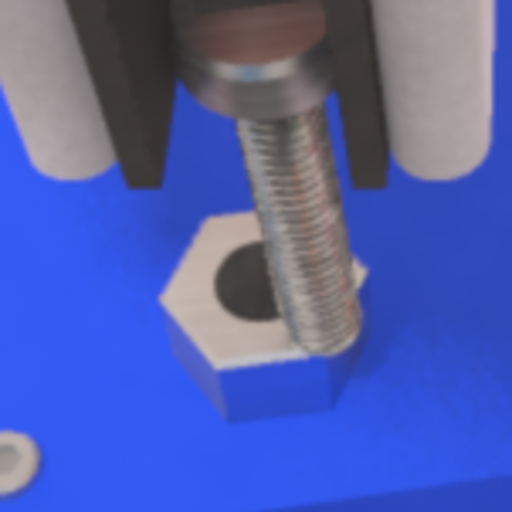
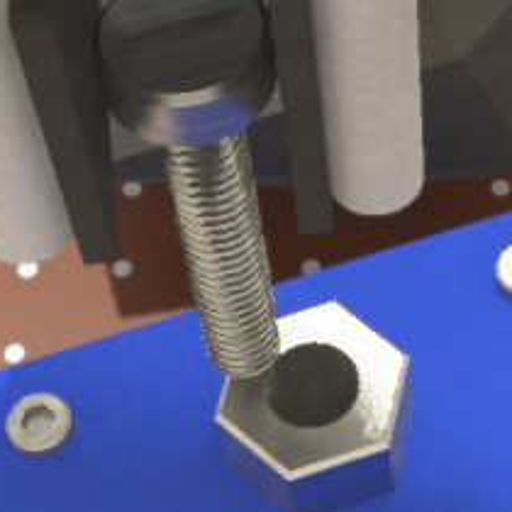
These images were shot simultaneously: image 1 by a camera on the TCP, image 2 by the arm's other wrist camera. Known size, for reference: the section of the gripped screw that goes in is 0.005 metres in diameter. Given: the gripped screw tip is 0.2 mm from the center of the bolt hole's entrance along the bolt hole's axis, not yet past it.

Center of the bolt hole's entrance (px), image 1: (263, 280)
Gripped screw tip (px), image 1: (323, 324)
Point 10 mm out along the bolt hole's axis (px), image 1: (246, 190)
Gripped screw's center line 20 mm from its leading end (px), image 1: (286, 146)
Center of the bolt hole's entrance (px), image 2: (312, 384)
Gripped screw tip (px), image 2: (244, 347)
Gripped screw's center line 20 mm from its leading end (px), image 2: (209, 174)
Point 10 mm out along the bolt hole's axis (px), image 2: (298, 311)
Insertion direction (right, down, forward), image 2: [0.01, 0.55, 0.83]
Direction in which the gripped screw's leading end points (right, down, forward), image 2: [0.00, 0.59, 0.81]
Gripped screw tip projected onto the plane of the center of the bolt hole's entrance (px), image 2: (244, 349)
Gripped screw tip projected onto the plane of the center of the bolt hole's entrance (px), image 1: (323, 326)
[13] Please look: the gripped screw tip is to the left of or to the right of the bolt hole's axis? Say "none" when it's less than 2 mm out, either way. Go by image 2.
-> Left
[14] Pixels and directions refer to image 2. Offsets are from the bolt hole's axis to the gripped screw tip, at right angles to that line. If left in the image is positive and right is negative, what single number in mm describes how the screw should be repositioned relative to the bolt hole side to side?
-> -4 mm
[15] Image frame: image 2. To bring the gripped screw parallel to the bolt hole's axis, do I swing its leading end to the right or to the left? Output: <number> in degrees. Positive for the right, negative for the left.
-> 1
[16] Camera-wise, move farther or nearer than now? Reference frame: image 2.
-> Nearer
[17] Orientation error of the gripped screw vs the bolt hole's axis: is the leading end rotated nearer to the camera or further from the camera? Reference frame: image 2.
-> Nearer
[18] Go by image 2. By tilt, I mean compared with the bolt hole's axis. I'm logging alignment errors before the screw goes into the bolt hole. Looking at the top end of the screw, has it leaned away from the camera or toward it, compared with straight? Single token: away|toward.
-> away
